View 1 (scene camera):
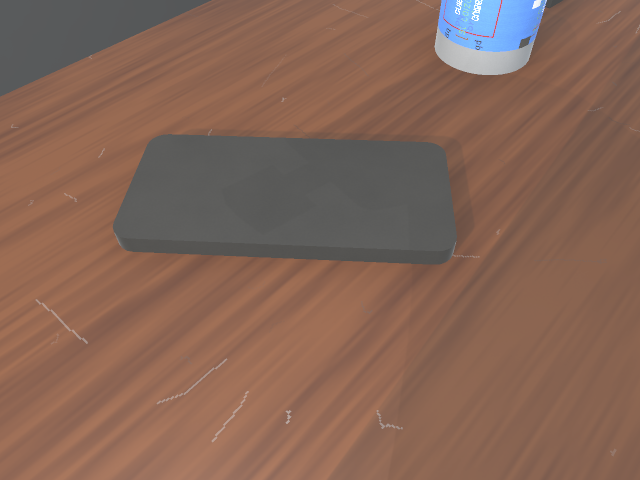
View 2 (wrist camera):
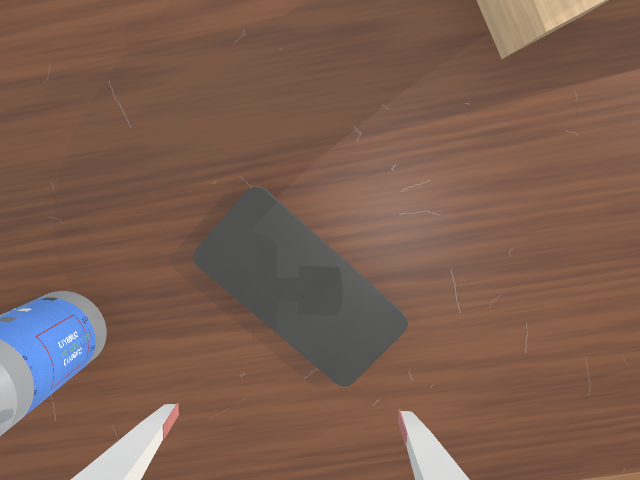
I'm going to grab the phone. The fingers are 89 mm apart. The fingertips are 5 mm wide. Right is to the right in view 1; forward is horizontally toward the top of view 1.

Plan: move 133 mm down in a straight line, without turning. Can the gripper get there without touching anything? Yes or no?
No
